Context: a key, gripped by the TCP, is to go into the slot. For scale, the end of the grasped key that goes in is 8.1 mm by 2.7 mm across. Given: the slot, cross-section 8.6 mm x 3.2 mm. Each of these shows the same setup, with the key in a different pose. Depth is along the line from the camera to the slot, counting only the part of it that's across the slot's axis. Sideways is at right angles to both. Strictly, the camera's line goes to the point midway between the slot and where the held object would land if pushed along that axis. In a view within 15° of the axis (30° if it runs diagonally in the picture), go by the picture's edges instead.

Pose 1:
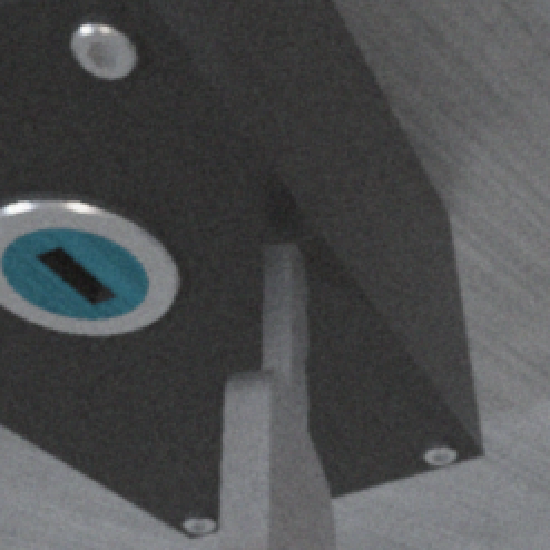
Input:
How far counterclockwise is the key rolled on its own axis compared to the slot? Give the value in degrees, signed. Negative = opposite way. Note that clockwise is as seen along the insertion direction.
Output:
-15.4
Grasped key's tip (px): [288, 254]
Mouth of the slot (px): [77, 276]
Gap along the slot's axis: 1 mm

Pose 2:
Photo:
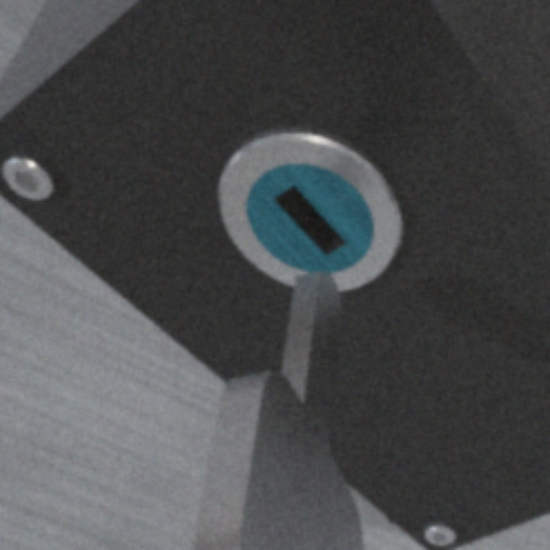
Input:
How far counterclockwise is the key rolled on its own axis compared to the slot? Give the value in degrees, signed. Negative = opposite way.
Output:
-20.9
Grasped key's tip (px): [324, 286]
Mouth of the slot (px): [310, 221]
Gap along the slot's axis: 7 mm
